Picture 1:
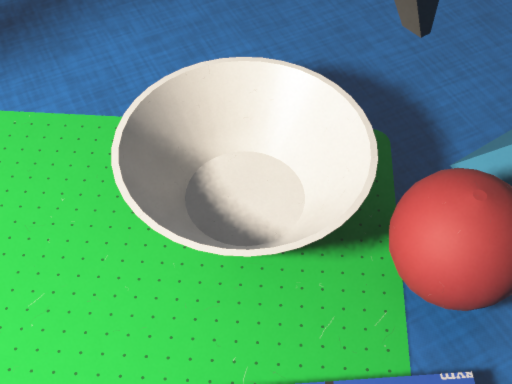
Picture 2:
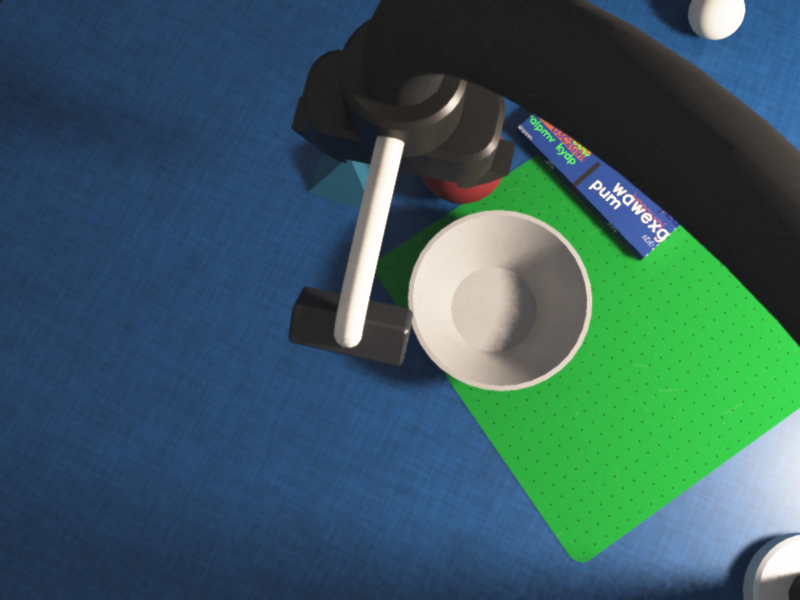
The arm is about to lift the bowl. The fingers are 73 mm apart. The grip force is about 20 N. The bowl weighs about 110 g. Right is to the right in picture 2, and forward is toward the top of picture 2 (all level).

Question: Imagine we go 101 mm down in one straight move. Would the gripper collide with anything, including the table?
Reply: Yes
